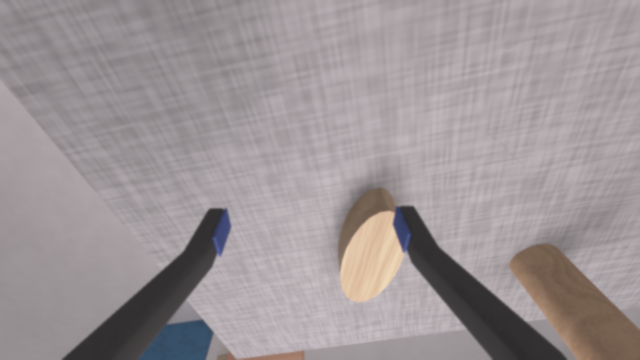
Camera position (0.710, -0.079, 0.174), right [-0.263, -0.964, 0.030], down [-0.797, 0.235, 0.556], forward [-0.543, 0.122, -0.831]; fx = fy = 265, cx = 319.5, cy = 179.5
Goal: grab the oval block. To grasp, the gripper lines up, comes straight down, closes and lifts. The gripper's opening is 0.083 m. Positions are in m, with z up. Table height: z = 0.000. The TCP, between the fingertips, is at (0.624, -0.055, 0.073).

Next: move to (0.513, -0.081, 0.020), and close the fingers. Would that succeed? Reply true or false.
true
